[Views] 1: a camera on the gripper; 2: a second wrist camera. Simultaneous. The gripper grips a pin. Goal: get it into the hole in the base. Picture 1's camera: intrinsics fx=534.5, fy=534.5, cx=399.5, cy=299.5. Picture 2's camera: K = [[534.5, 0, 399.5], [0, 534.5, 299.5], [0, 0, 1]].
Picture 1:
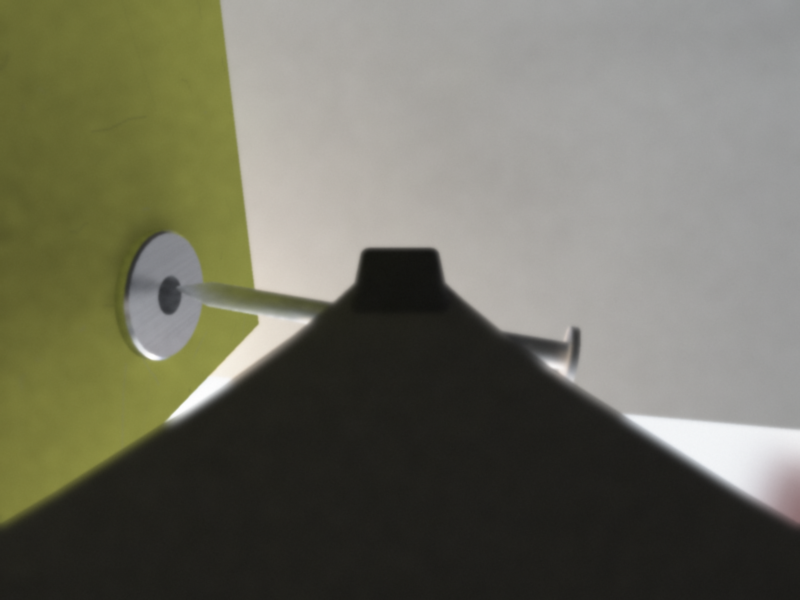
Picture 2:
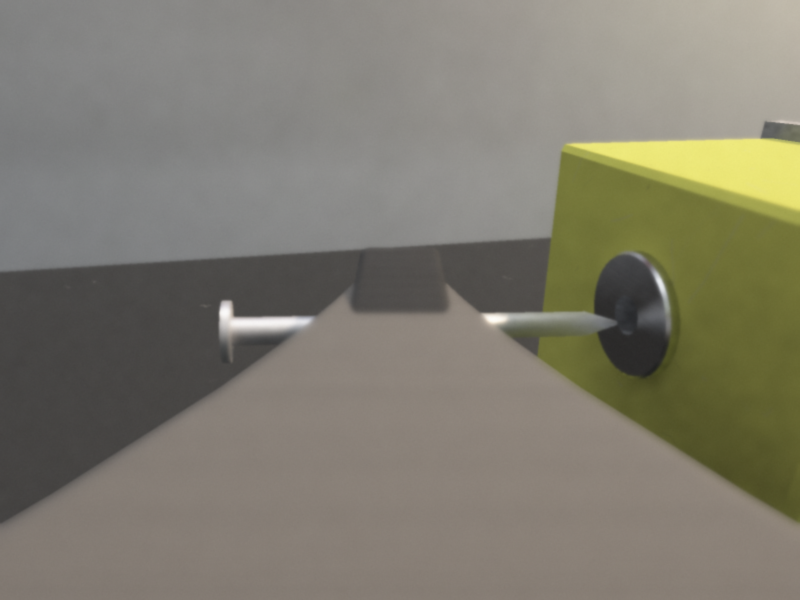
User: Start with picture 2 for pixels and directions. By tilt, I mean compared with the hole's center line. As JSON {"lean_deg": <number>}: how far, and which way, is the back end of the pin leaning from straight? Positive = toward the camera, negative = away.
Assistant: {"lean_deg": 4}
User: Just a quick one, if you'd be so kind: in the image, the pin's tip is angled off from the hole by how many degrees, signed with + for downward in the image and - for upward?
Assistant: +3°
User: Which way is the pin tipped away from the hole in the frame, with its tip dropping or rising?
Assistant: dropping
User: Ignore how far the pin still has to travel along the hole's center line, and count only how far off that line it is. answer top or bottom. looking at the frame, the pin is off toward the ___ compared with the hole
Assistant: bottom
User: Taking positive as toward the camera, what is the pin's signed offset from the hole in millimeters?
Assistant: -0.6 mm
